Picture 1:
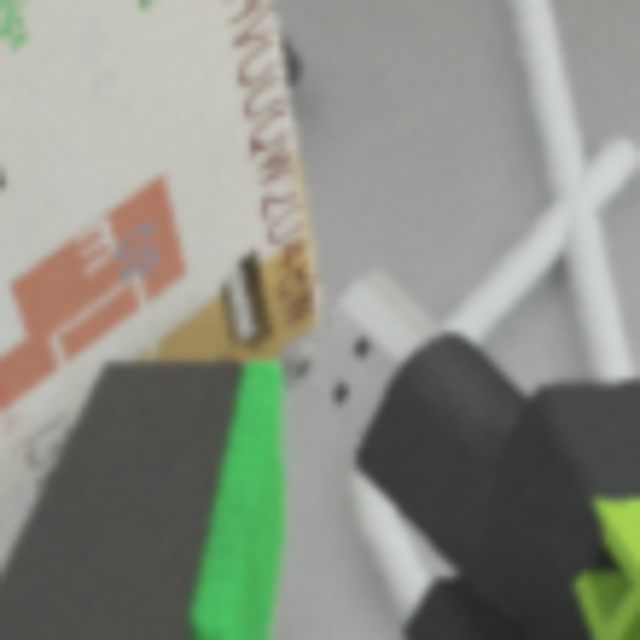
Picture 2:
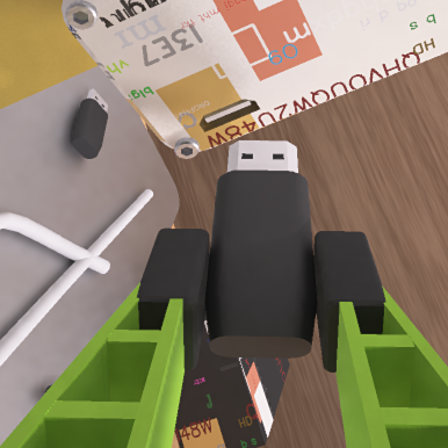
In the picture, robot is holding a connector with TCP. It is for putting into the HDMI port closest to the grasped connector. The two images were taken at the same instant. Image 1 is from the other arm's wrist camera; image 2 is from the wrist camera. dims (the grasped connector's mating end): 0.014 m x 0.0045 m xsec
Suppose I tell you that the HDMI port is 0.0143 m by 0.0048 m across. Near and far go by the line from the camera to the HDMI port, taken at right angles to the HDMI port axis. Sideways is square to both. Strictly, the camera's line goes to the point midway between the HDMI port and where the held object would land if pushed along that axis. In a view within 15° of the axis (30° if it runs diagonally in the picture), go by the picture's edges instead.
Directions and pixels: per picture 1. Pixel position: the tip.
[337, 329]

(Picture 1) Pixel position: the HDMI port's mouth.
[245, 307]

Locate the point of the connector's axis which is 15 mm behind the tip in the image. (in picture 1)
[450, 443]

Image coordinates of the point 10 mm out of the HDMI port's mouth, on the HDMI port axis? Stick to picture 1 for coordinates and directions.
[315, 371]

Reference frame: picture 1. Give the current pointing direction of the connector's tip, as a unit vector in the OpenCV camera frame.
[-0.67, -0.67, 0.32]

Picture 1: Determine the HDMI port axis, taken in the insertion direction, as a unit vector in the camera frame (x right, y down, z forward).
[-0.67, -0.59, 0.44]

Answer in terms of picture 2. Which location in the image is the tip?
[262, 147]

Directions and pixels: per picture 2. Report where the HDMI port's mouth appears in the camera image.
[227, 114]

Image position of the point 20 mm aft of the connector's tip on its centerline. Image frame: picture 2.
[261, 237]

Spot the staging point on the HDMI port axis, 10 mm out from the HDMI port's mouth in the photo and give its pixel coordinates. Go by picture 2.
[230, 146]

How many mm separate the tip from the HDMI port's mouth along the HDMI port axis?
11.6 mm

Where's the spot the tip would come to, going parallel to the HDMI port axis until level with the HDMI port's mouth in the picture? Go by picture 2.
[256, 109]

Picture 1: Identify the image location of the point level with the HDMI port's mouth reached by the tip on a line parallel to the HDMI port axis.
[253, 255]

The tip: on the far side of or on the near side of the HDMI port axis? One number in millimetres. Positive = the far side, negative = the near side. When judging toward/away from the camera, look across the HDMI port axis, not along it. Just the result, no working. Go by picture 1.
-5.3

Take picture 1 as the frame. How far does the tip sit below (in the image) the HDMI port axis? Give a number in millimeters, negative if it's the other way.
-4.1

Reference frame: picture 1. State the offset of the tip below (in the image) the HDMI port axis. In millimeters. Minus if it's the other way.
-4.1

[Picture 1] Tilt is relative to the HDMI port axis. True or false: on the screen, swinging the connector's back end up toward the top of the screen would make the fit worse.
False

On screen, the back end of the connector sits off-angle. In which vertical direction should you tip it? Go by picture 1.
Up

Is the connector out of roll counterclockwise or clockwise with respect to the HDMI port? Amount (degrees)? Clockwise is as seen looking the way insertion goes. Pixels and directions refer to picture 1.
24° clockwise

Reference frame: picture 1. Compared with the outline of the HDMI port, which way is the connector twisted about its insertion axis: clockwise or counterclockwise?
It's twisted clockwise.

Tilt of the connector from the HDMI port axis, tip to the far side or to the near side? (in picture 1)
near side

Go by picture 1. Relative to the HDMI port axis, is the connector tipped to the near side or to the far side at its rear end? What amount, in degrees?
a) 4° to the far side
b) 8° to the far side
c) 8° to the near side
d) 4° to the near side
b

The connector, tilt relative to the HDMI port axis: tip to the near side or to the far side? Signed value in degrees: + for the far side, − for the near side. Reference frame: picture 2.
-3

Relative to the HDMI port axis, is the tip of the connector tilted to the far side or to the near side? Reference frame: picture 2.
near side
